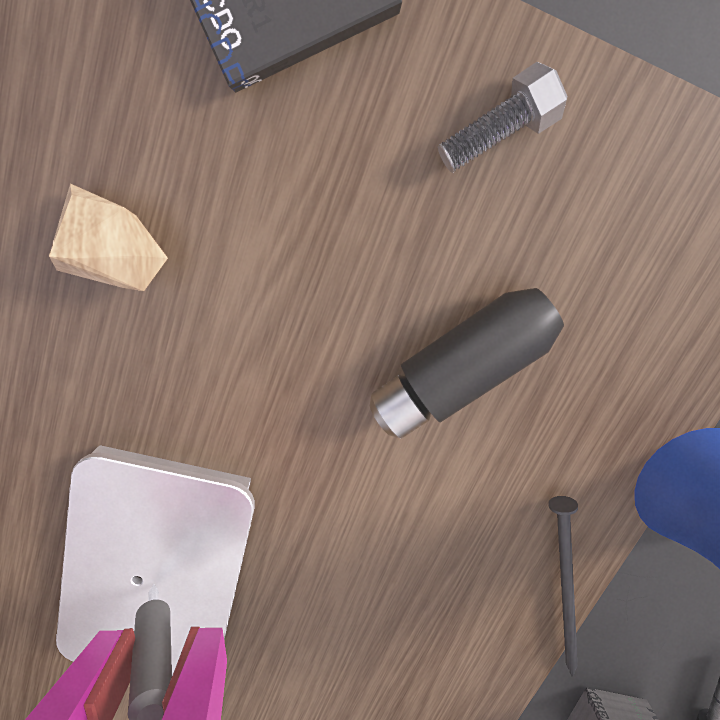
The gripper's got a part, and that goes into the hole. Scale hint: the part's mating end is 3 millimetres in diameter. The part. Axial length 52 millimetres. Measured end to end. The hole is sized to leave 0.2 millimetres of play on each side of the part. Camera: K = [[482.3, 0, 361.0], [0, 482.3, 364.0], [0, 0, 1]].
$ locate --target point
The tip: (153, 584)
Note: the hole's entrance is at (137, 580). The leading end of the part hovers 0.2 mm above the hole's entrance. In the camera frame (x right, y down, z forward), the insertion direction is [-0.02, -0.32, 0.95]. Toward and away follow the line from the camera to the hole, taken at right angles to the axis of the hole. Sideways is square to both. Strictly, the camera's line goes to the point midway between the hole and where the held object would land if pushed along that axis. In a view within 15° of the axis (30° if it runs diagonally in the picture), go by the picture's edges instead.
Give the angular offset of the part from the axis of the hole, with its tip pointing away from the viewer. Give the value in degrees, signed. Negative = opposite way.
18
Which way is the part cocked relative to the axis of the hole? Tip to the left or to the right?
Left
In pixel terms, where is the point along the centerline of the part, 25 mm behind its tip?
(152, 635)
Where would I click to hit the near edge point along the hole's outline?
(138, 577)
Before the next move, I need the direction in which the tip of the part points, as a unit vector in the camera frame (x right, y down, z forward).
[-0.38, -0.15, 0.91]
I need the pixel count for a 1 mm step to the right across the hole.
3.2
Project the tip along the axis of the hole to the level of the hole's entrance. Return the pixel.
(154, 584)
